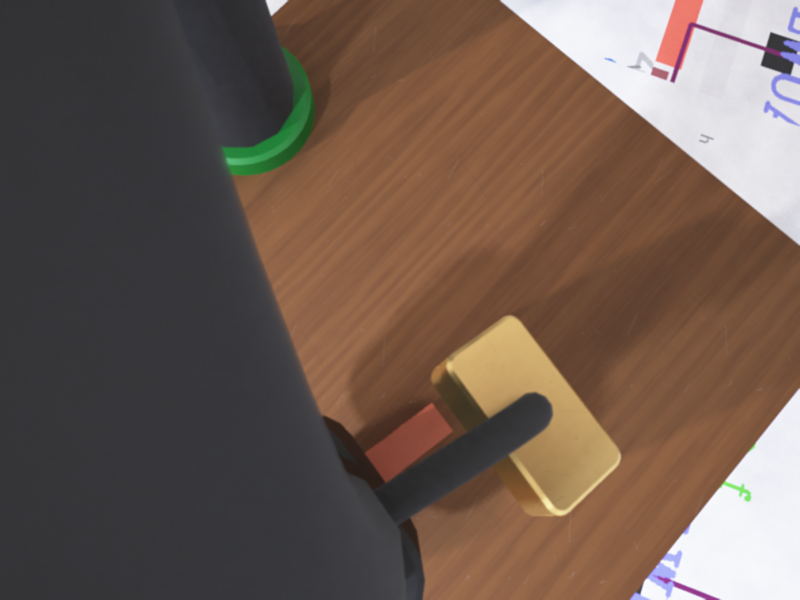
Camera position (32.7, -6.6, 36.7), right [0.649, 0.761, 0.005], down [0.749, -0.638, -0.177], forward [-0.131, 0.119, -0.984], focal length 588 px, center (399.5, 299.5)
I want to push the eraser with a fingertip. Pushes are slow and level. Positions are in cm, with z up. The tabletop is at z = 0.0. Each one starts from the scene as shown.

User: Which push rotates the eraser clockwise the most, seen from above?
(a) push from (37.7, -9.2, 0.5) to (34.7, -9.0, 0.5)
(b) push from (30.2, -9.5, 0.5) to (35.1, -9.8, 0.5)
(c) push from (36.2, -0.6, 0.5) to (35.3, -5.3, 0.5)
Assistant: (a)

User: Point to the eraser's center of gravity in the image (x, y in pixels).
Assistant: (407, 442)

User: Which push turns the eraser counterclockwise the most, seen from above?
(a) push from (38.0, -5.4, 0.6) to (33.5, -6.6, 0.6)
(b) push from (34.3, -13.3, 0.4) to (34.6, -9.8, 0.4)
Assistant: (a)
